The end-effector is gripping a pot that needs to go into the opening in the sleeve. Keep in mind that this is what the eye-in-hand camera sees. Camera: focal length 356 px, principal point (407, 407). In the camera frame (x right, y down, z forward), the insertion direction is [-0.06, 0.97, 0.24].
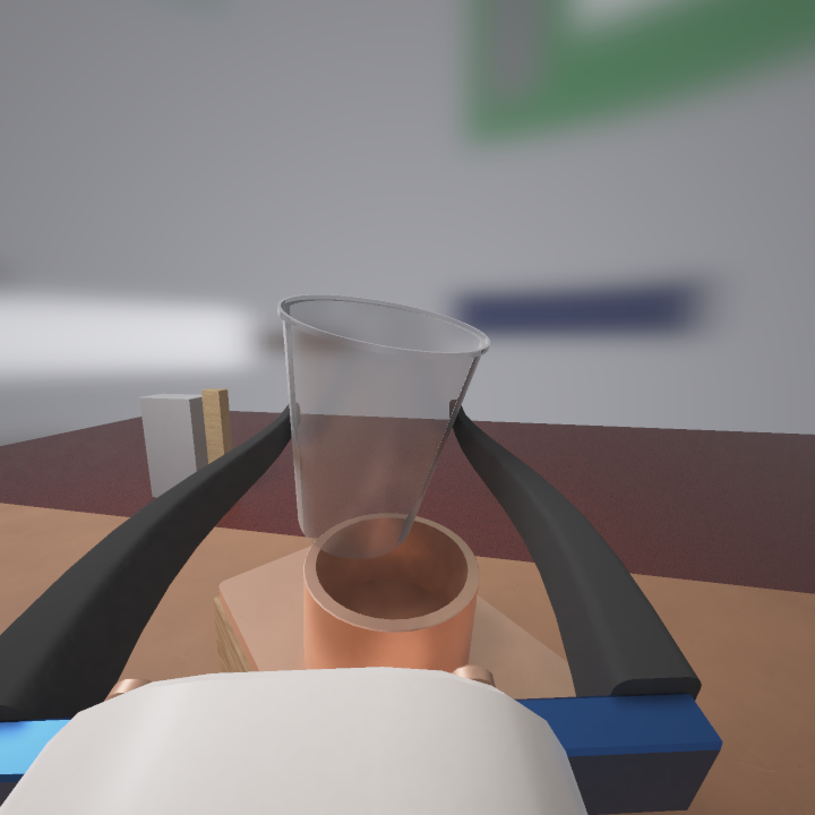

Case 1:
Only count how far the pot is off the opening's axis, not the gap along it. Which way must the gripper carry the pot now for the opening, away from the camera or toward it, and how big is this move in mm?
Toward the camera, 20.1 mm.
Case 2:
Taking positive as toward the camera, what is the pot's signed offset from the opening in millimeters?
-20.1 mm
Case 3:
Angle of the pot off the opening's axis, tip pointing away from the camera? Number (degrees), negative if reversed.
11
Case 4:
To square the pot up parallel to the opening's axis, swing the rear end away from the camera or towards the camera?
away
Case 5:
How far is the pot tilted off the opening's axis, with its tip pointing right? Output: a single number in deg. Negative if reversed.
-6
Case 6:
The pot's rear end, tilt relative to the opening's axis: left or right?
right
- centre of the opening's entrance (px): (392, 558)
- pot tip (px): (356, 513)
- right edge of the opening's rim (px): (466, 559)
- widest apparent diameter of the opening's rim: 152 px
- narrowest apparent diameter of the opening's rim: 101 px
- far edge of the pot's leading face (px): (361, 479)
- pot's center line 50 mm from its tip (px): (371, 421)
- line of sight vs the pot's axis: 48°
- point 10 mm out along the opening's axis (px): (394, 537)
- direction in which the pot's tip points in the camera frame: [-0.18, 0.89, 0.41]
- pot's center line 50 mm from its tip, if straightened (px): (359, 412)
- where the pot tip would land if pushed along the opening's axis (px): (355, 530)
